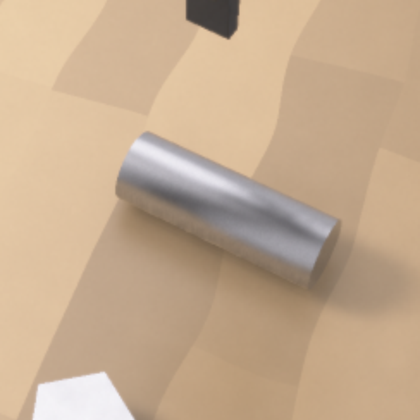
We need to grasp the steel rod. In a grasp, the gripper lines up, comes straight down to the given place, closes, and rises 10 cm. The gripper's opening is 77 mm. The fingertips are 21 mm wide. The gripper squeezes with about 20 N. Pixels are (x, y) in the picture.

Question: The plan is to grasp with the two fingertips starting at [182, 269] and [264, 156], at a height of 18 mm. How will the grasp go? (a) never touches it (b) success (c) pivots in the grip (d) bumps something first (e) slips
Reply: b
